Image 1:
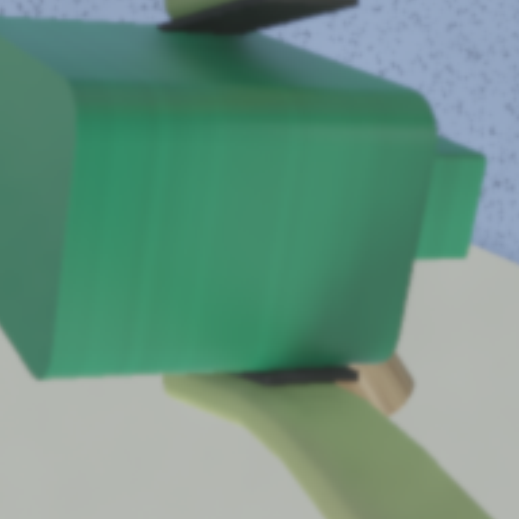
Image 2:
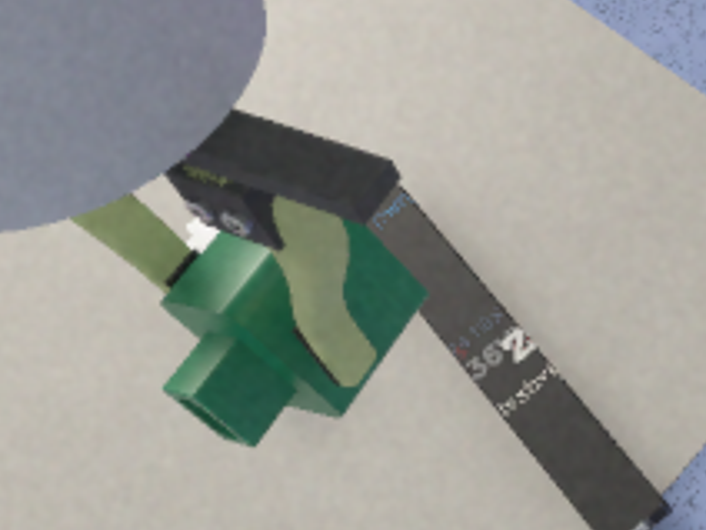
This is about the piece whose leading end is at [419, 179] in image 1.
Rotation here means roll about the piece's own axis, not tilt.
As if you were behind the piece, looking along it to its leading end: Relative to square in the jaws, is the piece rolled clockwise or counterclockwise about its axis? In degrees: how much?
clockwise, 17°
